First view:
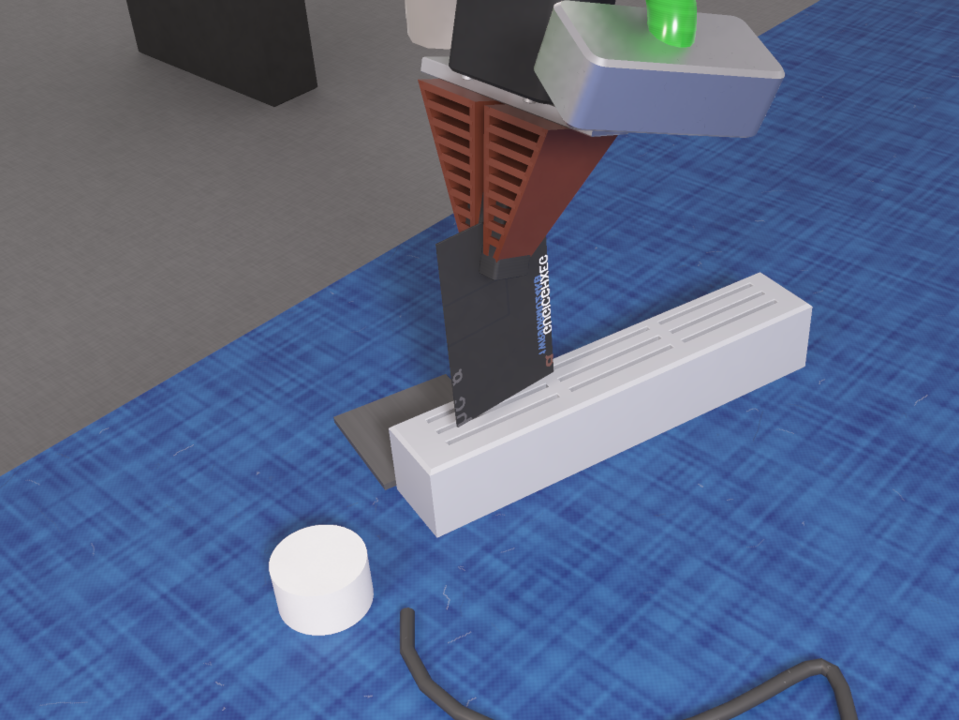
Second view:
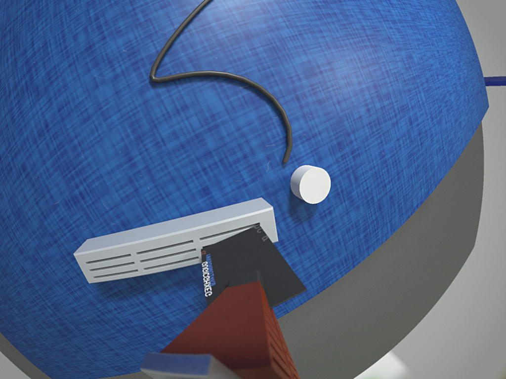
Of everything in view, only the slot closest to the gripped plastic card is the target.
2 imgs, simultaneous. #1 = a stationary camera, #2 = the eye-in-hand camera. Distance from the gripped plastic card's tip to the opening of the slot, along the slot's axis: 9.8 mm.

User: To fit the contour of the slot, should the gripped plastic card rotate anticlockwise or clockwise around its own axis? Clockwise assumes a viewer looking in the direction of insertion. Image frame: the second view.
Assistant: Clockwise
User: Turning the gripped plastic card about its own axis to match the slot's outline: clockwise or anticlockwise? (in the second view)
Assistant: Clockwise
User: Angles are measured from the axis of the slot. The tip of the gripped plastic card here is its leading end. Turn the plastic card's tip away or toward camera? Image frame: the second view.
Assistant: away
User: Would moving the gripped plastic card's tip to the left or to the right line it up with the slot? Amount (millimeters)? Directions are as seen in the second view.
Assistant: 1.8 mm right
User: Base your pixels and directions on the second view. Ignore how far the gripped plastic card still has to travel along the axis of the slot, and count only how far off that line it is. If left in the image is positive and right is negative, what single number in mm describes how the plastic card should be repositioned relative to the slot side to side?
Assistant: -1.8 mm
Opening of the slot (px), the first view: (504, 418)
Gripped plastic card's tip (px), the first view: (506, 398)
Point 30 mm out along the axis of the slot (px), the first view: (500, 362)
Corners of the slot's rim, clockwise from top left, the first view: (445, 441), (556, 393), (560, 396), (448, 444)
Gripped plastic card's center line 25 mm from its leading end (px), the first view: (502, 349)
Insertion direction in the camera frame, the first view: [0.06, 0.80, 0.60]
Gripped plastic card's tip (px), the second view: (229, 237)
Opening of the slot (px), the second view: (230, 232)
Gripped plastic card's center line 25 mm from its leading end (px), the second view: (235, 252)
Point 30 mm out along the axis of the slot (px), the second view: (236, 247)
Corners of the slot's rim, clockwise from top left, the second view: (199, 238), (259, 222), (260, 225), (200, 241)
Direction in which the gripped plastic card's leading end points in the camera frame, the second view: [-0.27, -0.24, 0.93]
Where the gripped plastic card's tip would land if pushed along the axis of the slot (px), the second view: (228, 232)
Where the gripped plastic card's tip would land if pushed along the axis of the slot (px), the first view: (507, 416)
